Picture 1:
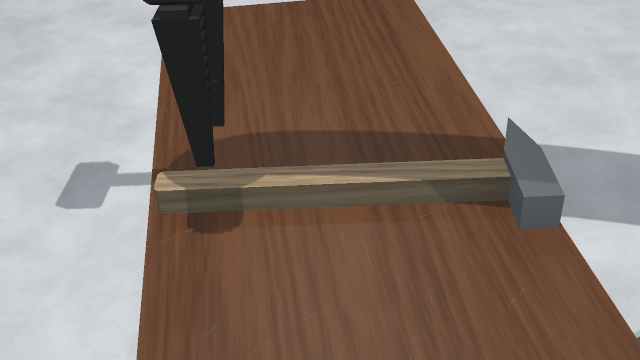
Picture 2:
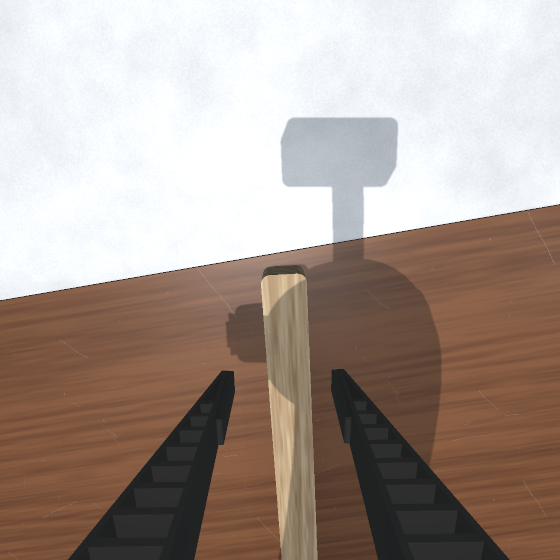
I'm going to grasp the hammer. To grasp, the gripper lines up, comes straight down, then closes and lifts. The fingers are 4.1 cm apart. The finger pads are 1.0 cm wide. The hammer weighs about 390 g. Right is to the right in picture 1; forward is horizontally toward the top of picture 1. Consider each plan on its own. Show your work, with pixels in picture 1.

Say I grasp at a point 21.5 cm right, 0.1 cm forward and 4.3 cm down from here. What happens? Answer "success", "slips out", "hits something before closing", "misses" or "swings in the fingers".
Open fingertips: [559, 209] and [544, 172]
Their height above the table: 0.3 cm
Way in: a finger hits the hammer at [556, 182].
Answer: hits something before closing

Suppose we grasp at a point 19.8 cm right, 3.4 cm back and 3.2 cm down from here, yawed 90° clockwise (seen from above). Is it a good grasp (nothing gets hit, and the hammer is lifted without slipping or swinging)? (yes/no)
Open fingertips: [507, 209] and [576, 208]
Their height above the table: 1.5 cm
Way in: clear.
The fingers overlap it by 1.0 cm from their tips.
Width at the pads: 2.3 cm
Once gripped, the pads press on it head-on.
Weight: about 390 g
Center of mass: [499, 178], 4.0 cm horizontally from the middle of where it's gripped
The pads can hold that.
Answer: yes

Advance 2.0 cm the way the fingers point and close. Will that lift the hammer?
Open fingertips: [210, 189] and [219, 153]
Their height above the table: 2.6 cm
Way in: clear.
Between the pads: nothing. They close 0.8 cm short of it.
Answer: No
